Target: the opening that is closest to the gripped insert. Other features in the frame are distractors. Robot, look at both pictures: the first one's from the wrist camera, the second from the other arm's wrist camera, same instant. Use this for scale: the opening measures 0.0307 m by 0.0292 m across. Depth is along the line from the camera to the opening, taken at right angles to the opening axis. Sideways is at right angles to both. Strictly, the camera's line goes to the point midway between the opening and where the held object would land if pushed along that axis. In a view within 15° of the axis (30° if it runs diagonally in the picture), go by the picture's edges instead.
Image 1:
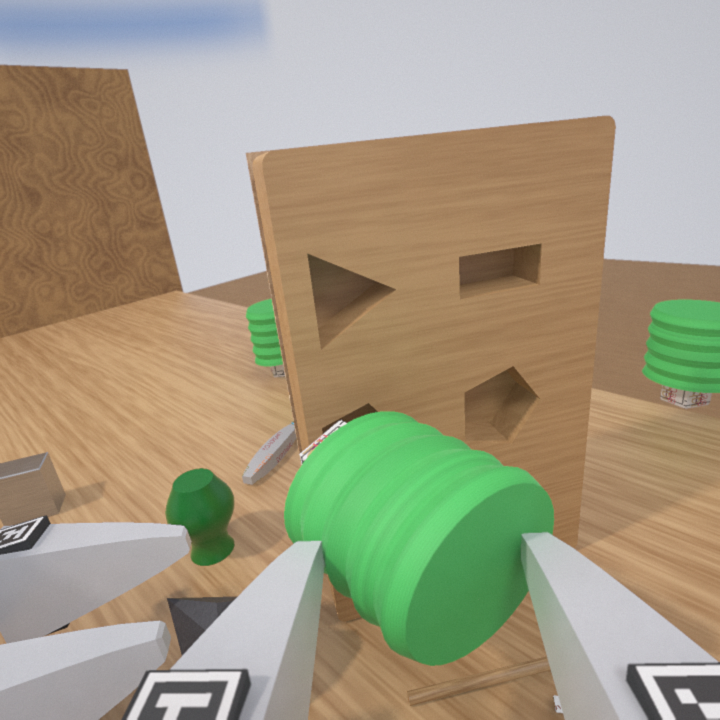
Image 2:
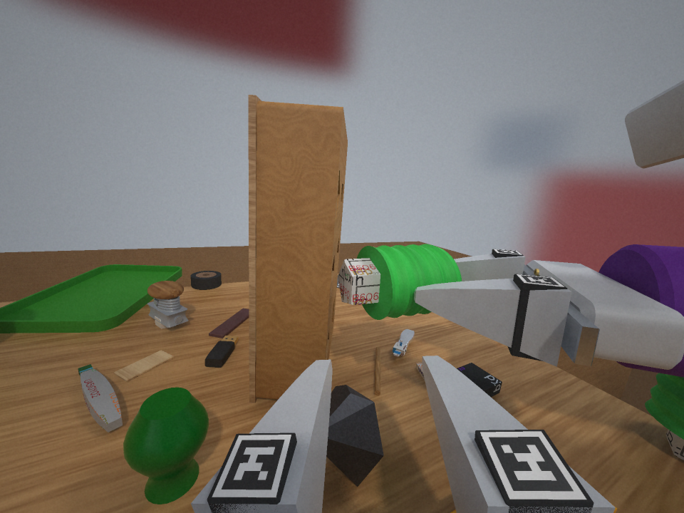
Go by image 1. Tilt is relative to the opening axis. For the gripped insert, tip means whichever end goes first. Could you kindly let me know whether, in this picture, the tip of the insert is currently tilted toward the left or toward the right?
The tip is tilted toward the left.
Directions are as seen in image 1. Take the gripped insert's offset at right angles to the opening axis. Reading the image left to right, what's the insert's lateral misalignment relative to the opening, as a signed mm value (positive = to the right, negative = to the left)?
-11 mm
